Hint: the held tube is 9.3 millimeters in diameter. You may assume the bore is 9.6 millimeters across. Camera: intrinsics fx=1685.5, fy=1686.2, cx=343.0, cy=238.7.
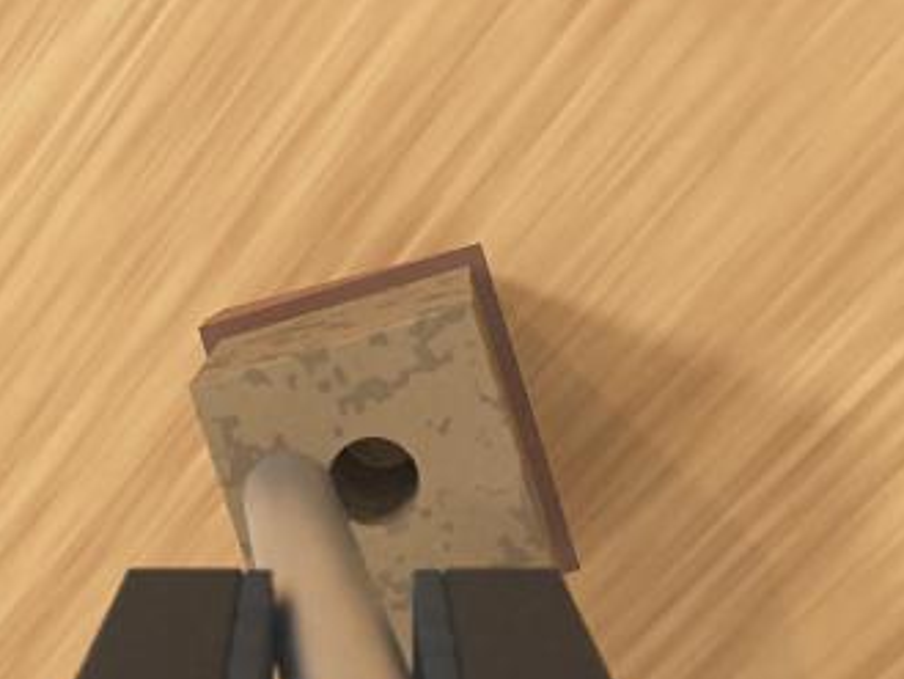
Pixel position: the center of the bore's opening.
[373, 481]

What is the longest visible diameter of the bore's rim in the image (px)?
92

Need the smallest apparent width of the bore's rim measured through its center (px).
89

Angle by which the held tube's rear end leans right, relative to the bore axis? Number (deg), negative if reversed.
9

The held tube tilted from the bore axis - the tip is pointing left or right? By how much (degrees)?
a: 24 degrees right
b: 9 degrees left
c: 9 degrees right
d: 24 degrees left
b

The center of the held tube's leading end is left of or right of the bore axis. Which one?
left

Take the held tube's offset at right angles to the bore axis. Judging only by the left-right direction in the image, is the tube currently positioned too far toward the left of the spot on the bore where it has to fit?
Yes

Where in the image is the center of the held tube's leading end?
[289, 496]

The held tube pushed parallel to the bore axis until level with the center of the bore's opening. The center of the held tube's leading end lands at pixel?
[295, 478]

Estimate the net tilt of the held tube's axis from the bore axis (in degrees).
10
